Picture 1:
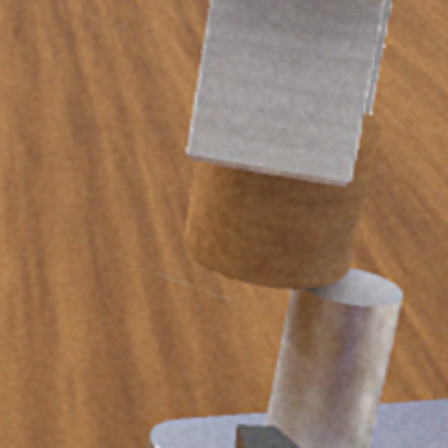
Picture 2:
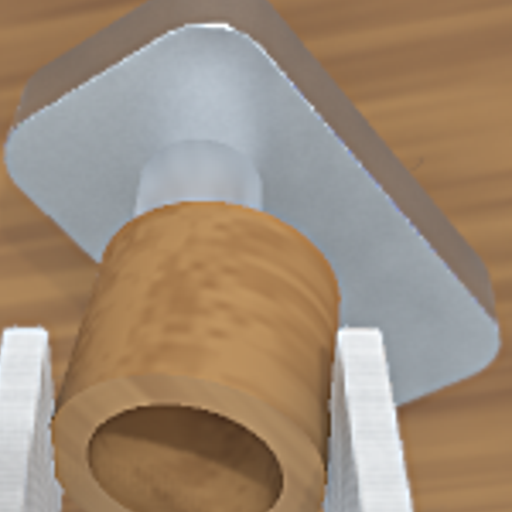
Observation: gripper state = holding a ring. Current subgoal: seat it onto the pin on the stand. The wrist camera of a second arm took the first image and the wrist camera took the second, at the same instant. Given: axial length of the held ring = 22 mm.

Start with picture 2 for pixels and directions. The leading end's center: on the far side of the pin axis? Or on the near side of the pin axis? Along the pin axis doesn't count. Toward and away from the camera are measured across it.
Near side
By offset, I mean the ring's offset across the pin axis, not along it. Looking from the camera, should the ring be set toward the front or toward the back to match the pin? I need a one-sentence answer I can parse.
It should be set toward the back.
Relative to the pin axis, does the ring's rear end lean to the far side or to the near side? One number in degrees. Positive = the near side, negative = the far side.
-1.1
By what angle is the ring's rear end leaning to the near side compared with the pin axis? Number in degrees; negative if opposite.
-1.1
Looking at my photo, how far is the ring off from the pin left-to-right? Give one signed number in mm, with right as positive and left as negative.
+3.1 mm
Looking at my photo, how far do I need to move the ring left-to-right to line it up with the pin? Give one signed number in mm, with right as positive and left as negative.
-3.1 mm
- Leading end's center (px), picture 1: x=266, y=253
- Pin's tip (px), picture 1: x=348, y=285
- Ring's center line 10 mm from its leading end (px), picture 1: x=278, y=190
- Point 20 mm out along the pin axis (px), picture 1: x=375, y=152
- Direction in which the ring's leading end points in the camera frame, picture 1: [-0.10, 0.88, 0.47]
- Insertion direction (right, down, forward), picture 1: [-0.11, 0.91, 0.40]
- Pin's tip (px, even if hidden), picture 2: x=181, y=365
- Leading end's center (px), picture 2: x=218, y=291
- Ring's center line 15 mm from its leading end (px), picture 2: x=195, y=409
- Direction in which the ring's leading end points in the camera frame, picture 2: [0.16, -0.58, 0.80]
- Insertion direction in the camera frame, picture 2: [0.08, -0.57, 0.82]
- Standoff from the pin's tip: 1.1 mm
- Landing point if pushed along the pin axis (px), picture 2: x=219, y=283
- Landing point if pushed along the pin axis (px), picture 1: x=265, y=260
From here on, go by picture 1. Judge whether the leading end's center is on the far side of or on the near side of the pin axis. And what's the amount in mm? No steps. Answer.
4.5 mm to the far side
